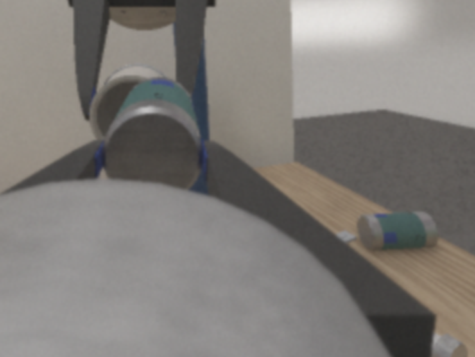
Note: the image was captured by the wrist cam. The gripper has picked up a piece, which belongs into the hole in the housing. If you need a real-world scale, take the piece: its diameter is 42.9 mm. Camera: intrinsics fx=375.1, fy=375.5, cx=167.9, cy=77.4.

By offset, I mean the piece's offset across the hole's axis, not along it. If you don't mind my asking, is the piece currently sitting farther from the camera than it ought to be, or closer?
closer
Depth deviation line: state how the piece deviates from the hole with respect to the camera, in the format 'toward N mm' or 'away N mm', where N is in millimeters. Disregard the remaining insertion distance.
toward 9.7 mm
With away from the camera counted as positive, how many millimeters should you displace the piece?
9.7 mm
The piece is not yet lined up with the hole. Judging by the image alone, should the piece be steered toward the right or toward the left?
Toward the left
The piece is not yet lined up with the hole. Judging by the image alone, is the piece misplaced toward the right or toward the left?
Toward the right
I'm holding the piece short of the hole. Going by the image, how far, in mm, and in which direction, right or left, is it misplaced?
15.1 mm, right
